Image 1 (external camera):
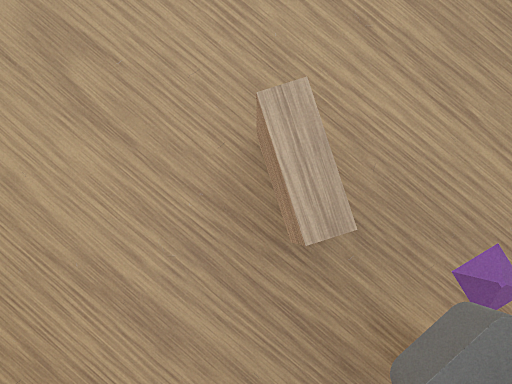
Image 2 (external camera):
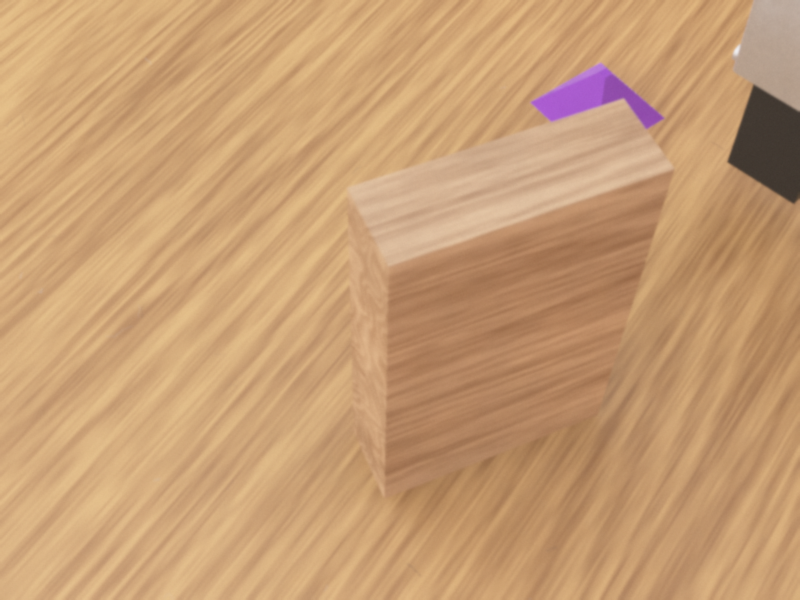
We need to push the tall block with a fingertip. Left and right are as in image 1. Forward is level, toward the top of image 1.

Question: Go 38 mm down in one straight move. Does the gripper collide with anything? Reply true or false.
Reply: true
